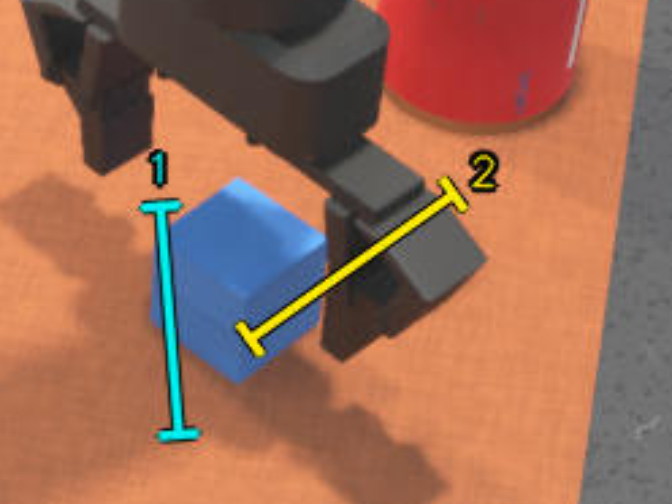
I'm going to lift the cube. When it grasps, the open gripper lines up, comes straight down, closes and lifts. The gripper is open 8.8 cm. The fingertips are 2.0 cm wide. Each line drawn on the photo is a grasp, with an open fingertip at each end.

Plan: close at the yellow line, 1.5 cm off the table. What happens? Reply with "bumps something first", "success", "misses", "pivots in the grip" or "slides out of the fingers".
bumps something first
